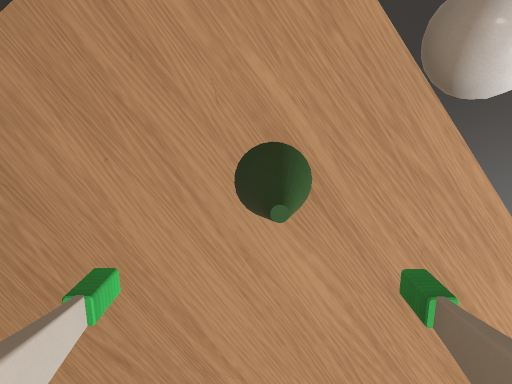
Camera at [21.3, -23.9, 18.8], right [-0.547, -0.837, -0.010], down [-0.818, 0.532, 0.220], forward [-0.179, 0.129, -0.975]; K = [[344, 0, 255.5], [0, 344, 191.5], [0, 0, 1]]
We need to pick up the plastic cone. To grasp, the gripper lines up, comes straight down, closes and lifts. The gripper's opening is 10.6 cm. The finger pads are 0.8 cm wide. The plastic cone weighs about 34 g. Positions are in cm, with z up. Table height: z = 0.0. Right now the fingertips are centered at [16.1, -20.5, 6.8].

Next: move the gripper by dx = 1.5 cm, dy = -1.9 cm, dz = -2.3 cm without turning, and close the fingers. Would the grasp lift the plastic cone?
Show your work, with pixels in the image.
Open fingertips: [154, 207] and [402, 207]
Their height above the table: 4.6 cm
Way in: clear.
The fingers overlap it by 1.9 cm from their tips.
Width at the pads: 1.6 cm
Once gripped, the pads press on it about 15° from head-on.
Weight: about 34 g
Center of mass: [274, 188], 0.3 cm horizontally from the middle of where it's gripped
The pads can hold that.
Answer: Yes

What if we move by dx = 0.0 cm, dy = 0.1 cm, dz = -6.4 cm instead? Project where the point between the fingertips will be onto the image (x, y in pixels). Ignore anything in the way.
[257, 228]

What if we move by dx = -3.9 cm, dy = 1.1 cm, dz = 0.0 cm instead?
[289, 369]

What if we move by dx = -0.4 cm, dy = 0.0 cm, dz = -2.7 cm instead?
[263, 259]

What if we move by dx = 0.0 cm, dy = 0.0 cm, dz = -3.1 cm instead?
[259, 249]
